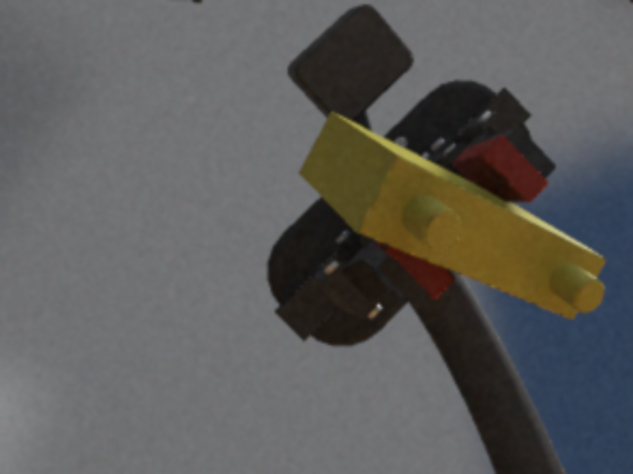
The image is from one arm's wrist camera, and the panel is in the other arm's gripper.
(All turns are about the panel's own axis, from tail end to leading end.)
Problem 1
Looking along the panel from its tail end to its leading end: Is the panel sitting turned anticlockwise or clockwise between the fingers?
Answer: clockwise

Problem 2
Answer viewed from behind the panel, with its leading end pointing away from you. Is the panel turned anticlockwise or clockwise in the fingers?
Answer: clockwise

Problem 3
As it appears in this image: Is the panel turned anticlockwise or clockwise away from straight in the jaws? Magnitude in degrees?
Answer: anticlockwise, 20.3°
